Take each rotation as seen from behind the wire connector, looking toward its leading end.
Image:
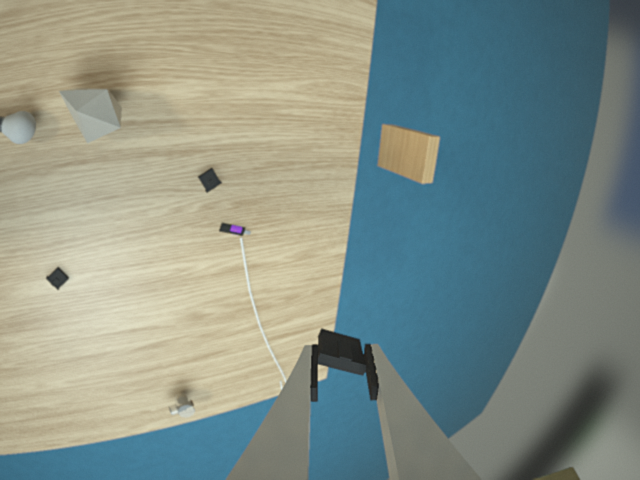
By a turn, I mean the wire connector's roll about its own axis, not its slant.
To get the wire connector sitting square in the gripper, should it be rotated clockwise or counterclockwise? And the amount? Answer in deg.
20 degrees counterclockwise

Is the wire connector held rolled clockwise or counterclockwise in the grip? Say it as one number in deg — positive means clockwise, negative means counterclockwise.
20
